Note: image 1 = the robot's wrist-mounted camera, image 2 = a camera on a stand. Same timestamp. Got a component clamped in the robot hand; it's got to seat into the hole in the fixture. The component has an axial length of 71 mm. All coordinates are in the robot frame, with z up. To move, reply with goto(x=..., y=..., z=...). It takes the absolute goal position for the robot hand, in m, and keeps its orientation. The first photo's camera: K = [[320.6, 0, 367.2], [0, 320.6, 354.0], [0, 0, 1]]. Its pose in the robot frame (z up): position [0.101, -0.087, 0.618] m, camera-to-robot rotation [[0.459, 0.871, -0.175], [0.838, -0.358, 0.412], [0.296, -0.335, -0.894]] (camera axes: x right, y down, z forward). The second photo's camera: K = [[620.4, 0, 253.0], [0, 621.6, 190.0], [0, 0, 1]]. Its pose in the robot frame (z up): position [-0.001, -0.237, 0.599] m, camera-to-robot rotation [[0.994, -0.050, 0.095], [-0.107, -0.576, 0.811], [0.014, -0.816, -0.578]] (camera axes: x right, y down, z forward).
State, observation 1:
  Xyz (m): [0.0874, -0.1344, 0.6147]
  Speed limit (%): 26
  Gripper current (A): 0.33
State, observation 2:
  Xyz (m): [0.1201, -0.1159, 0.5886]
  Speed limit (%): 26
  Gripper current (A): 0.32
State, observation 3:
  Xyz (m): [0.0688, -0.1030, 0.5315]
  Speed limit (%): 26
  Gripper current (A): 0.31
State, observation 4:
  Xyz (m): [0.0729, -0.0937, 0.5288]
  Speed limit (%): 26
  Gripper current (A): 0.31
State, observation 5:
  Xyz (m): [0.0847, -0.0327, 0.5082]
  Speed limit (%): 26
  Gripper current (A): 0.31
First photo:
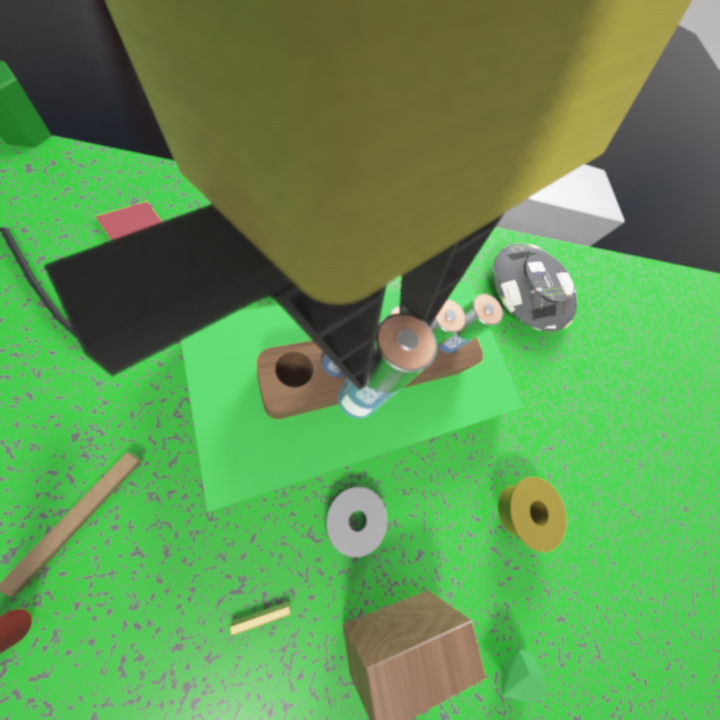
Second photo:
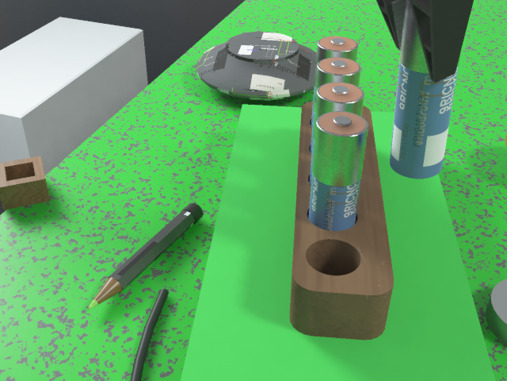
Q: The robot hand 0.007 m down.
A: goto(x=0.0847, y=-0.0327, z=0.5012)

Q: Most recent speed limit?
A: 26%
